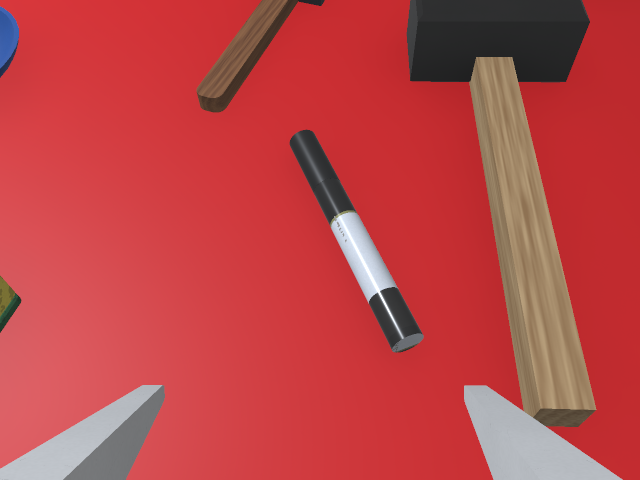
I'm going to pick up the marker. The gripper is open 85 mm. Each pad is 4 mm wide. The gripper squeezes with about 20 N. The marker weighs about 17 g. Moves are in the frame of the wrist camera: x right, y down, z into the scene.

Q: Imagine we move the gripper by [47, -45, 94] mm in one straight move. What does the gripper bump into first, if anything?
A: Nothing

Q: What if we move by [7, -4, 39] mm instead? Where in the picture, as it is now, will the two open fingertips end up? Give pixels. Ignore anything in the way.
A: [213, 351] and [456, 351]

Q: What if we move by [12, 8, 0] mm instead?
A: [204, 418] and [504, 419]

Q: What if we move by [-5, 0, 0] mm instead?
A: [147, 391] and [446, 391]

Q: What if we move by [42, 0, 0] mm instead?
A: [310, 390] and [610, 391]

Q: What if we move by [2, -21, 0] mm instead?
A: [172, 317] and [471, 316]

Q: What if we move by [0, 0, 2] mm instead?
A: [166, 389] and [462, 389]

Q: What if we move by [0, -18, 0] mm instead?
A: [164, 330] and [464, 329]

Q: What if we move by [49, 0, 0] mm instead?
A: [334, 391] and [636, 391]
